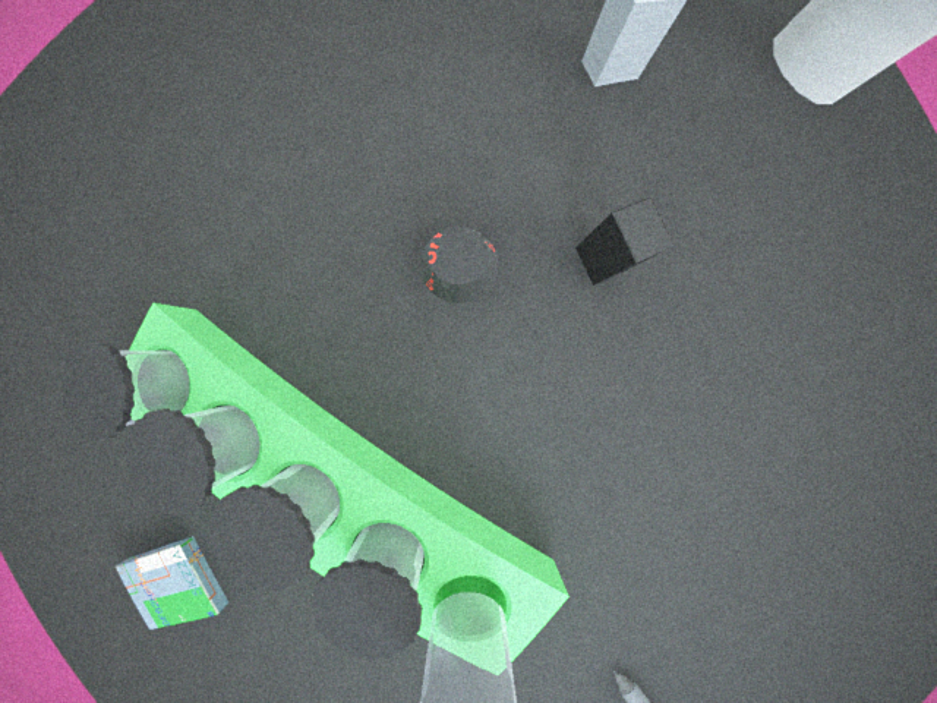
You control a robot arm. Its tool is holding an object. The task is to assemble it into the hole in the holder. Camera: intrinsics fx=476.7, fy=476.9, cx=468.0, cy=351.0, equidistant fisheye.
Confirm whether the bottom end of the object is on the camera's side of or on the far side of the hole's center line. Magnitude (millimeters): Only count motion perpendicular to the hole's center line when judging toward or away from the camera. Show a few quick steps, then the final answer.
Tip at x=468, y=621, hole at x=470, y=608
Gap along the axis ≈ 9.5 mm
Pushed straight in, it lands at x=468, y=609
Its miss has a component of 0.4 px away from the camera
Scale that way ≈ 2.02 px/mm
Offset = 0.4 / 2.02 = 0.2 mm
Answer: 0.2 mm to the far side
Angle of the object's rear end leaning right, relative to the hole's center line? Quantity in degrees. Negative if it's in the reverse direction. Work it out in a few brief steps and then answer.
Tip at x=468, y=621
30 mm back along its center line: x=468, y=666
If it were straight, that would be at x=468, y=666
The difference has a component of 0.5 px left
At about 3.01 px/mm, that's 0.5 / 3.01 = 0.2 mm
Its rear end leans asin(0.2 / 30) = 0° that way
Answer: 0
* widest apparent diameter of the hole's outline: 74 px
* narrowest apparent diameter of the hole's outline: 60 px
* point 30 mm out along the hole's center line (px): x=470, y=650
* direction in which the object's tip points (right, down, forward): [0.00, 0.00, 1.00]
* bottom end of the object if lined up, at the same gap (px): x=470, y=620
